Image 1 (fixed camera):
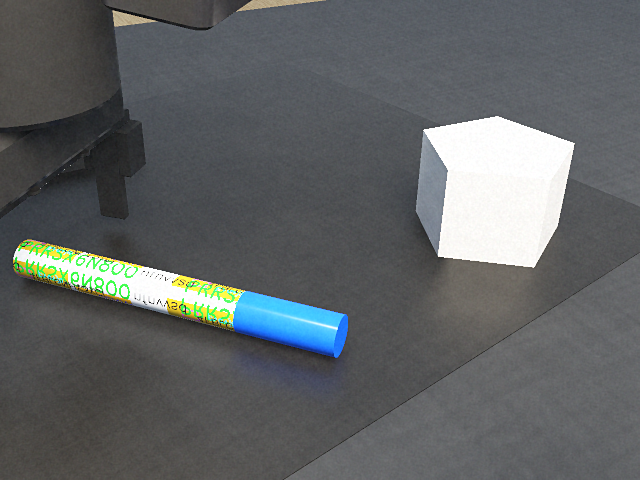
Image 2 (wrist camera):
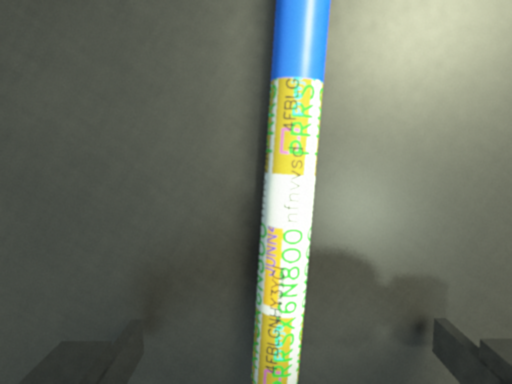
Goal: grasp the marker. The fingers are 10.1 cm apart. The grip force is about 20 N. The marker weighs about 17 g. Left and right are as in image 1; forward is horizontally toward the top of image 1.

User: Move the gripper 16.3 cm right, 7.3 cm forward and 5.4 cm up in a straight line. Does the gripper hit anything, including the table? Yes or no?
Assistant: No
